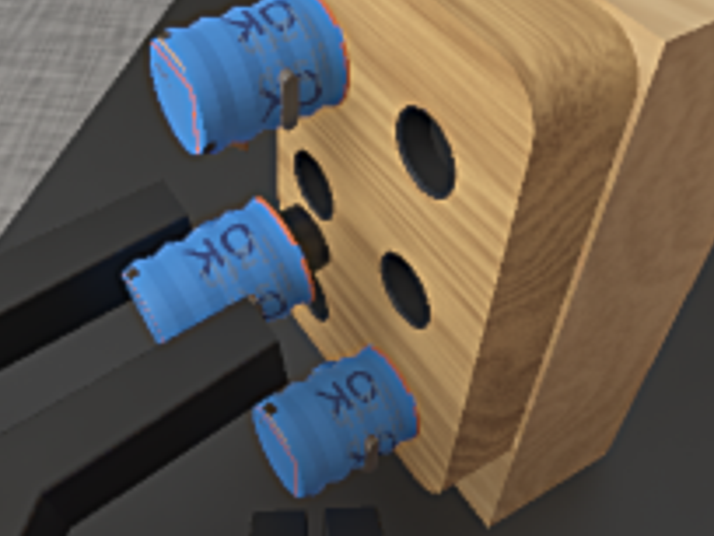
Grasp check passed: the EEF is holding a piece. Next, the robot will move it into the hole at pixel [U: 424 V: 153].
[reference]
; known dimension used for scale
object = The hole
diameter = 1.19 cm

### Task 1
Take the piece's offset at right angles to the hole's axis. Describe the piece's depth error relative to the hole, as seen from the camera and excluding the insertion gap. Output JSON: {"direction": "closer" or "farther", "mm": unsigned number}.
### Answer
{"direction": "farther", "mm": 26.5}
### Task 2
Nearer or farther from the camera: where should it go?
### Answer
nearer
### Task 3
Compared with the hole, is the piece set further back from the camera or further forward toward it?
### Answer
Further back
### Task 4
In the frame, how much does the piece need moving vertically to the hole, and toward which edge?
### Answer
4.1 mm, toward the top edge
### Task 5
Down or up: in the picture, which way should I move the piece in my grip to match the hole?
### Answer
up
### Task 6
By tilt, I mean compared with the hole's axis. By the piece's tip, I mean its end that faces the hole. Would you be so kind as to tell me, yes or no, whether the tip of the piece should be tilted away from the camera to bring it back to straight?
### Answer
Yes
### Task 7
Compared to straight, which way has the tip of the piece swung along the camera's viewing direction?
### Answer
Toward the camera
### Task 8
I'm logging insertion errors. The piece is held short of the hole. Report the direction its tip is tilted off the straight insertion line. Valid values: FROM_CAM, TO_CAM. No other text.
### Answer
TO_CAM
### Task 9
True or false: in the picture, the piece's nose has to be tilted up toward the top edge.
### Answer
False
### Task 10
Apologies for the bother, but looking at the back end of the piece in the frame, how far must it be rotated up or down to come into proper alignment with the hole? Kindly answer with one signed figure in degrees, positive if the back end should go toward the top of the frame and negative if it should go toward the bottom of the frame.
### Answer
+4.9°
